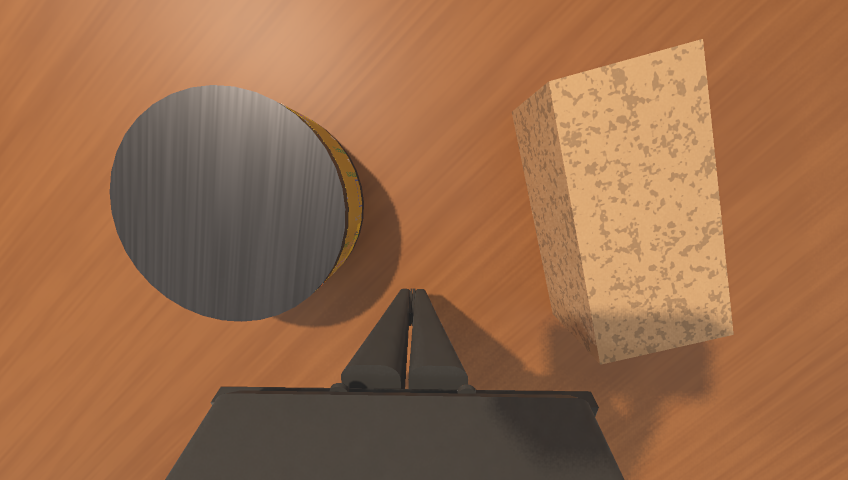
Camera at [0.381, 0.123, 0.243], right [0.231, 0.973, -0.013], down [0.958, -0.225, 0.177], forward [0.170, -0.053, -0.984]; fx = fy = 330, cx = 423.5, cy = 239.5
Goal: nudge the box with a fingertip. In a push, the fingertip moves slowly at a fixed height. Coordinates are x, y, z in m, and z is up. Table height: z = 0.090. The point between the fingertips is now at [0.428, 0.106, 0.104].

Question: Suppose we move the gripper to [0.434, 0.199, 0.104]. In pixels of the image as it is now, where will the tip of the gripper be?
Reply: [627, 261]

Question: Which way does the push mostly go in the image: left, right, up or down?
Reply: right

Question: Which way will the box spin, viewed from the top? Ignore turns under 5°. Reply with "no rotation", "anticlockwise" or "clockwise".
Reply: anticlockwise
